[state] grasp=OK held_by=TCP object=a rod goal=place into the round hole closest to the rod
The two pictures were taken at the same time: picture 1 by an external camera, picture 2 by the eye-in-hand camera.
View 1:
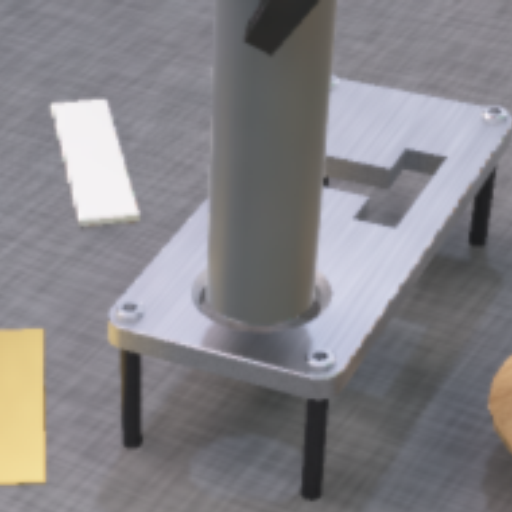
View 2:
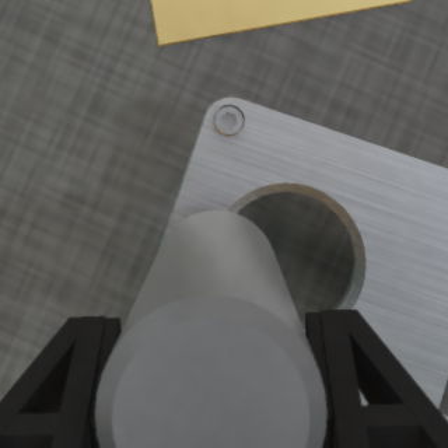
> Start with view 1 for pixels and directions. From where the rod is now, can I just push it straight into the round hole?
No. Shift the rod 14.8 mm away from the viewer. Then guide it straight in.
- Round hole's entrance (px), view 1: (261, 292)
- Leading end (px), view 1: (259, 301)
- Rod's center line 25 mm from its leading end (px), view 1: (264, 203)
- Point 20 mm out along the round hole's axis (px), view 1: (264, 217)
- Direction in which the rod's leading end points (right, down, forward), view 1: [0.04, 0.73, 0.68]
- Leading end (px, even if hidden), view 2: (216, 270)
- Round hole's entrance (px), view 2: (287, 262)
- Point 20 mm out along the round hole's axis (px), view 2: (291, 277)
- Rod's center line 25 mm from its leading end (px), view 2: (215, 292)
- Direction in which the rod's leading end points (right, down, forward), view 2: [0.00, 0.09, 1.00]
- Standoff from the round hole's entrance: 7.3 mm
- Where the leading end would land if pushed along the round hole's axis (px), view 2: (217, 265)
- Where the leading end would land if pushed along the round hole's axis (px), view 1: (258, 327)
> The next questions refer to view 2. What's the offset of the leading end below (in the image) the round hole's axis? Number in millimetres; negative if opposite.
0.6
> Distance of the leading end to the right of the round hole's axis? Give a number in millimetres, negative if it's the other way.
-14.8
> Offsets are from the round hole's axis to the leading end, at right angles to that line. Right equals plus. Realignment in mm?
14.8 mm
